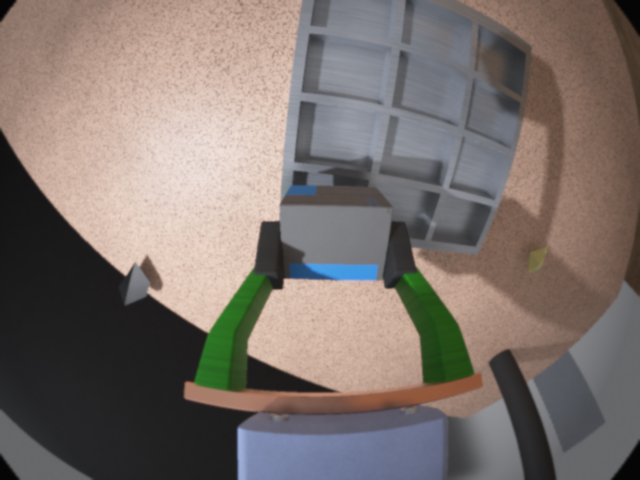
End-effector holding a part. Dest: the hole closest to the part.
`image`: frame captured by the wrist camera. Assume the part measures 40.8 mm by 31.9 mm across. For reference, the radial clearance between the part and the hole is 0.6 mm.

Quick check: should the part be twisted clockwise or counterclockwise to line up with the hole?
clockwise
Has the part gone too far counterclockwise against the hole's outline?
Yes
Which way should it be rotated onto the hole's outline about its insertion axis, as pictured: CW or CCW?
CW
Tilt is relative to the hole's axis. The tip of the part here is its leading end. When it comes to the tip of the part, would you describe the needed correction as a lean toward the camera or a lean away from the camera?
Toward
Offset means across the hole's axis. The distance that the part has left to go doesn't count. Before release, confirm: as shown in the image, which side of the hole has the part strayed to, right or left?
Right
